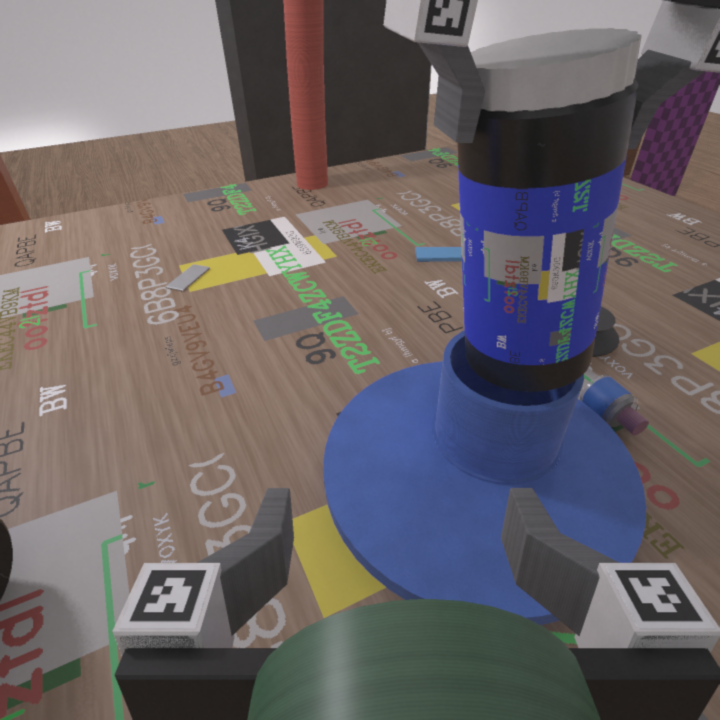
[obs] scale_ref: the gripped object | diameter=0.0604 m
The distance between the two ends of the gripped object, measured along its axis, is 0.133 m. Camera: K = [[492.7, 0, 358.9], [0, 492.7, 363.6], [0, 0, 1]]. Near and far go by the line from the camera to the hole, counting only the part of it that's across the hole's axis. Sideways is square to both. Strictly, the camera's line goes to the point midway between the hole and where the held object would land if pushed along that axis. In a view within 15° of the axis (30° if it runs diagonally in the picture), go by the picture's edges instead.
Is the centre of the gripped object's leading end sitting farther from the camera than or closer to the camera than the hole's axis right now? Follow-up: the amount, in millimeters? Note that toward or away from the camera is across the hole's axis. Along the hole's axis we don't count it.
4.4 mm farther
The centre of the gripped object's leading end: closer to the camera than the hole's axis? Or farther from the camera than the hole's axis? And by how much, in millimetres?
4.4 mm farther
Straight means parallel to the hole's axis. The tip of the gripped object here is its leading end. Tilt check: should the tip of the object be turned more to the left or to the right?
left
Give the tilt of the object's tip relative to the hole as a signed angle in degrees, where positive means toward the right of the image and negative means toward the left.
+8°
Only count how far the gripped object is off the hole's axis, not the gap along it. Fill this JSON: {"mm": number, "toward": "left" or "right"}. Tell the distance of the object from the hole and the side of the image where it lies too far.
{"mm": 5.7, "toward": "right"}
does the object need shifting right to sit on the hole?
no
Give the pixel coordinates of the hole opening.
x=511, y=362
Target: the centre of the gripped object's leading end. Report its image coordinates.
x=526, y=353
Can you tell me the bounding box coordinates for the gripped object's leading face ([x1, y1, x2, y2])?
[469, 321, 586, 391]
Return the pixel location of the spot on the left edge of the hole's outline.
x=451, y=349
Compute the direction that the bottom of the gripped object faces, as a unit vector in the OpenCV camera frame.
[0.16, 0.76, 0.63]
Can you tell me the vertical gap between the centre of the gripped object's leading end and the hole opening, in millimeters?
4.3
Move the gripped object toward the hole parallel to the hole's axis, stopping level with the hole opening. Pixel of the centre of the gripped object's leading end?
x=524, y=360
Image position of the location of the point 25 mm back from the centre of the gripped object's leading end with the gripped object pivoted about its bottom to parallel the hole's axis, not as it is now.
x=536, y=312
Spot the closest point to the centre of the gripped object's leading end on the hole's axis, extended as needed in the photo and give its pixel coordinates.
x=513, y=356
